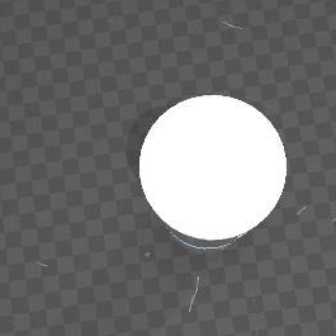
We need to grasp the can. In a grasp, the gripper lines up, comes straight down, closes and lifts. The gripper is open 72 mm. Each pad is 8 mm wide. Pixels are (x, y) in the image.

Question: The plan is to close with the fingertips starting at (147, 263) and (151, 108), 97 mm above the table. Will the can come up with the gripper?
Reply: No
